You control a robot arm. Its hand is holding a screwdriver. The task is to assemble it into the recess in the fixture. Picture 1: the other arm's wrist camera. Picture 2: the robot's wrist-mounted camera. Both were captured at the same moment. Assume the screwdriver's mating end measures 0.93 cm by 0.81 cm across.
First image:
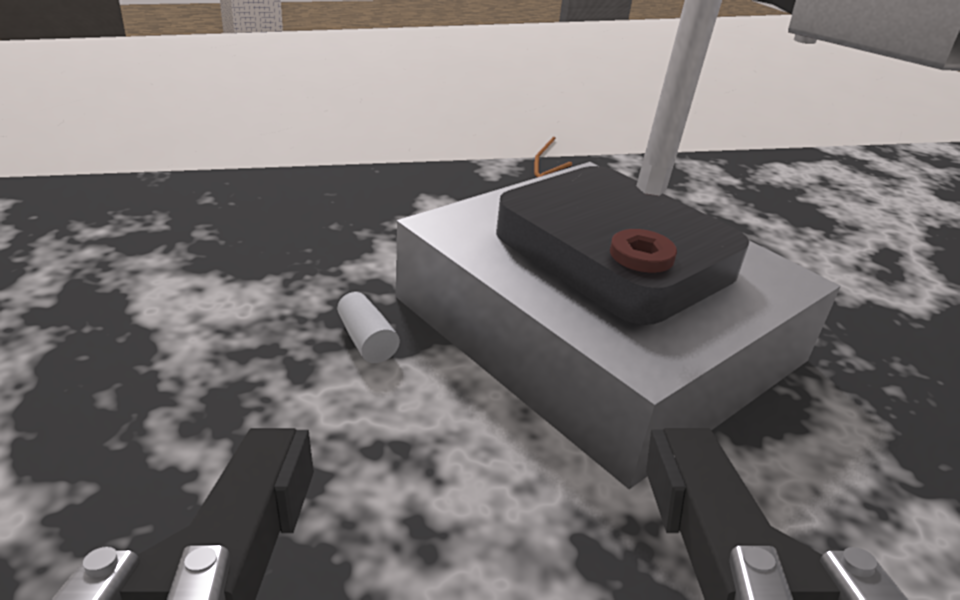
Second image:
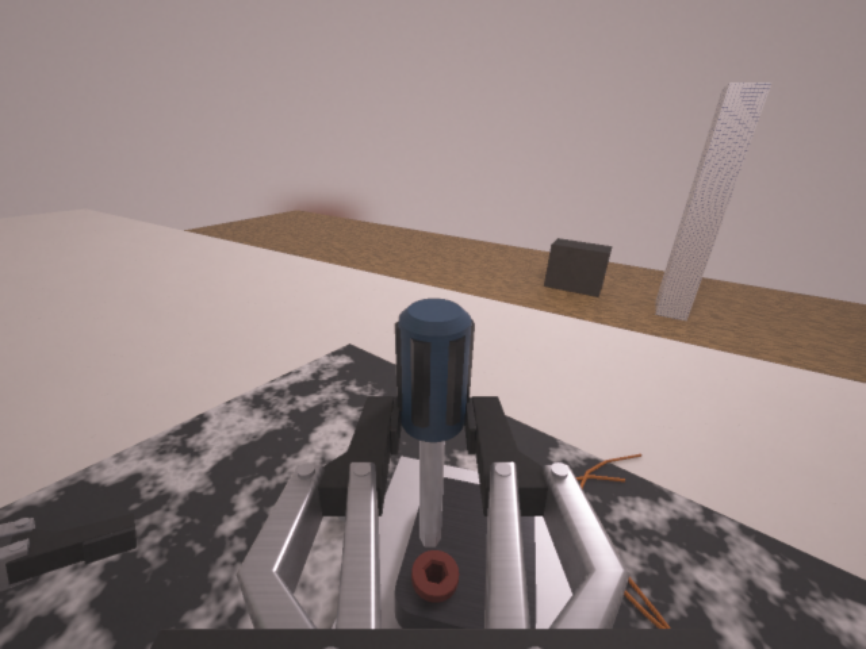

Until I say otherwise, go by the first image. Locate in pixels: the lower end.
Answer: (650, 189)
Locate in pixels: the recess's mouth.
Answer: (644, 244)
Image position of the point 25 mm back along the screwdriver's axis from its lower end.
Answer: (671, 114)
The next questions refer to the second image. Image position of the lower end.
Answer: (430, 538)
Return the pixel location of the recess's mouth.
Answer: (435, 571)
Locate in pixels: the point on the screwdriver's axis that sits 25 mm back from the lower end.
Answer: (431, 500)
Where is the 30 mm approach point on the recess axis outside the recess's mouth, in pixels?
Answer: (439, 526)
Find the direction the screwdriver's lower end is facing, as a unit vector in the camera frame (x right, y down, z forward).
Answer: [-0.02, 0.88, 0.47]
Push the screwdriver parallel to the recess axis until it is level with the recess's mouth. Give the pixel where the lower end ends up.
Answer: (428, 569)
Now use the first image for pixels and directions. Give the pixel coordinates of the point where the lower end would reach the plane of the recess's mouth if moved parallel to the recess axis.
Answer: (637, 246)
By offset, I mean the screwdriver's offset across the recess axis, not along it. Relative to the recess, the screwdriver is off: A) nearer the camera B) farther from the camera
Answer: A
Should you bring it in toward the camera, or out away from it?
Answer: Out away from it
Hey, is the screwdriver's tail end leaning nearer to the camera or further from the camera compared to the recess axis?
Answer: Nearer
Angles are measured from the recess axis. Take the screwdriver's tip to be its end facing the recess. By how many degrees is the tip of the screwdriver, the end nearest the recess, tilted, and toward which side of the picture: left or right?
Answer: 2° to the left
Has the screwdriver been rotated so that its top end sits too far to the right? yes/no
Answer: yes
